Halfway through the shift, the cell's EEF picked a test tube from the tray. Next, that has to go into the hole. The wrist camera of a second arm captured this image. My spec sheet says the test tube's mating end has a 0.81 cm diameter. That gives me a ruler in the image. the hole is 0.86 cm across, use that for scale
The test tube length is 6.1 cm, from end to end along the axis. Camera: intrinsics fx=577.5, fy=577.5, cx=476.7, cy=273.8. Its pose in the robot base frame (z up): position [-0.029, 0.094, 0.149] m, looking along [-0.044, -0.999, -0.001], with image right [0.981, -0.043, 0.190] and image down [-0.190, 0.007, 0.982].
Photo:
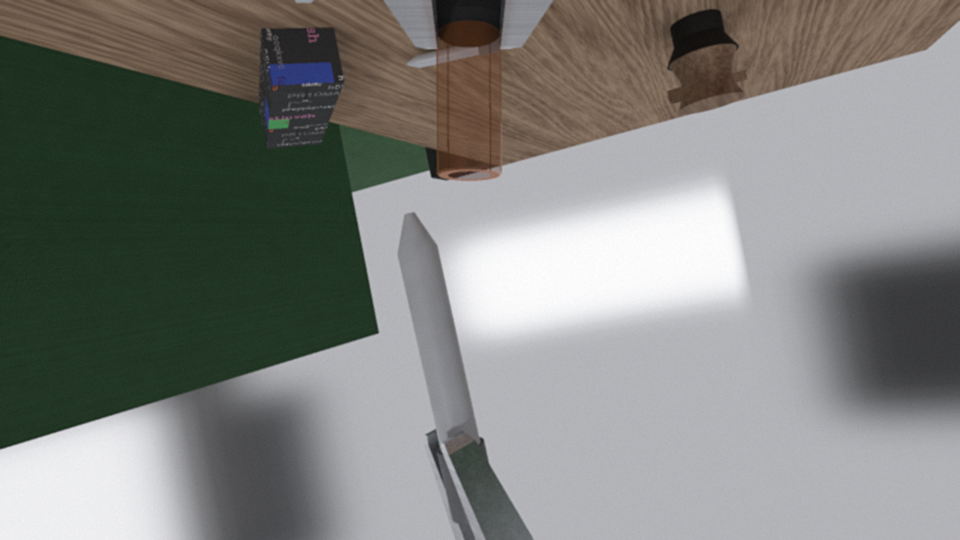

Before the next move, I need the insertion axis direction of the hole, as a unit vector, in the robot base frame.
[0.18, -0.03, -0.98]
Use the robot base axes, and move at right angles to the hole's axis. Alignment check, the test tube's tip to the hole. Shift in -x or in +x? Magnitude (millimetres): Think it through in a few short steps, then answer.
Move right ≈ 11.9 mm, along [0.98, -0.11, 0.19]
Move away from the camera ≈ 0.5 mm, along [-0.11, -0.99, 0.01]
x: 11.9 × 0.98 + 0.5 × -0.11 = 11.6 mm
Answer: +x, 11.6 mm
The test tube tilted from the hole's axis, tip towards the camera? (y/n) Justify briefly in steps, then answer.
If it were straight, the test tube would be seen about 83° from end-on
It's seen about 85° from end-on
Its rear end leans 85 - 83 = 2° away from the camera, so its tip points towards the camera
Answer: yes
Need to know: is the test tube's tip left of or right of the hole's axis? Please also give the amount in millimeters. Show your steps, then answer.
Tip at (409, 213), hole at (469, 175)
Gap along the axis ≈ 7.6 mm
Pushed straight in, it lands at (409, 174)
Its miss has a component of 60.2 px left
Scale that way ≈ 5.07 px/mm
Offset = 60.2 / 5.07 = 11.9 mm
Answer: left, 11.9 mm
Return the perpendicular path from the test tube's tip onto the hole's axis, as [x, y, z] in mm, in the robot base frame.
[11.5, -1.8, 2.2]
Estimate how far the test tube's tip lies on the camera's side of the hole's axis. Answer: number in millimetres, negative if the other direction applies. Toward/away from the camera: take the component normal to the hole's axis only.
0.5
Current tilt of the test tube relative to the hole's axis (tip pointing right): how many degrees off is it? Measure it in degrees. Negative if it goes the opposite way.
-12
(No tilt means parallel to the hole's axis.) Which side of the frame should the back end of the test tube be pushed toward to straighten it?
Left
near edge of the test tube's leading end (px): (409, 212)
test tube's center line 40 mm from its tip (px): (452, 410)
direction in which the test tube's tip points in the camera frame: [-0.21, -0.98, -0.04]
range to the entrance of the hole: 11.6 cm
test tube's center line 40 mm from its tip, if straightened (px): (410, 418)
